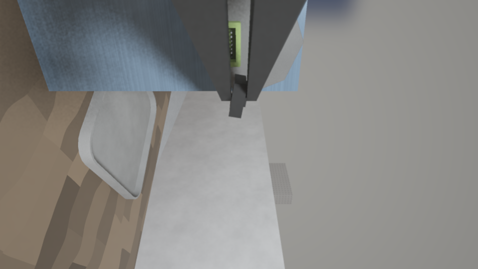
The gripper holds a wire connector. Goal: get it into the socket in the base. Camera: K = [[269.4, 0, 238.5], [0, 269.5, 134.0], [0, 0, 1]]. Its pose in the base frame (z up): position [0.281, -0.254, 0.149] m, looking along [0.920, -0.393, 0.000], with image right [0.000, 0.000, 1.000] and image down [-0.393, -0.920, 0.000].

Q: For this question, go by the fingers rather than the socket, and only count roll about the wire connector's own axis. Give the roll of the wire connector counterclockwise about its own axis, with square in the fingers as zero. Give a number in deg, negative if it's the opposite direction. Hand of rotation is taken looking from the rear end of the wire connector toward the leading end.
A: -10
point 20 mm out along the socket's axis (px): (228, 52)
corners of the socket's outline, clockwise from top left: (222, 27), (235, 27), (236, 62), (223, 62)
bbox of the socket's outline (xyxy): [222, 27, 236, 62]
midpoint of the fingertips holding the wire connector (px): (238, 96)
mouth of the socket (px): (229, 45)
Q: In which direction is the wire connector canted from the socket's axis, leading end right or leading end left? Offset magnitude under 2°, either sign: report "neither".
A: neither
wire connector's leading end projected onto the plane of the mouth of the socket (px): (237, 87)
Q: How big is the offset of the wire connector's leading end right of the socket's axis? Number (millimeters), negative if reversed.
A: 5.4
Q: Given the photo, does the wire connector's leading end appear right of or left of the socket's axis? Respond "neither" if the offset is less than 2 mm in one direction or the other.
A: right
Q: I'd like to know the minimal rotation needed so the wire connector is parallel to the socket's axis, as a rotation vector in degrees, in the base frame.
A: [0, 0, -2]
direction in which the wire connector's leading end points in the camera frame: [0.00, -0.51, 0.86]
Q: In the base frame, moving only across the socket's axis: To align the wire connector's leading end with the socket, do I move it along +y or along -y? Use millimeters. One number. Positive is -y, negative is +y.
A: -27.7
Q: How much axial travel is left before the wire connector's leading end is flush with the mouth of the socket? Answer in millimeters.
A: Unclear when looking along the axis: roughly 0 to 20 mm. A side view would help.
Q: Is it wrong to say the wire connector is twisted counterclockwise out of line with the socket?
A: Yes
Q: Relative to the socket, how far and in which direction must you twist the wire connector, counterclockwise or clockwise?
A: Twist it 10° counterclockwise.
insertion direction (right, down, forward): [0.00, -0.48, 0.88]
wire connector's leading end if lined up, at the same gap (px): (229, 46)
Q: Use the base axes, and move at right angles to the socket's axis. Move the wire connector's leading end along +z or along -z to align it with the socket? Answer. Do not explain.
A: -z
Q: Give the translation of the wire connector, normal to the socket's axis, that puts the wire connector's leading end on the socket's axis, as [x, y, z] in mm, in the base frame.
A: [-2.6, 27.7, -5.4]
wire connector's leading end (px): (237, 89)
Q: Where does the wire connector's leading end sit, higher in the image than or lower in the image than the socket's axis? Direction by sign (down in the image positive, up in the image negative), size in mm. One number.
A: 27.8
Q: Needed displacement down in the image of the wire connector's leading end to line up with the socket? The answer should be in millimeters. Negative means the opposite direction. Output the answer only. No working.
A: -27.8
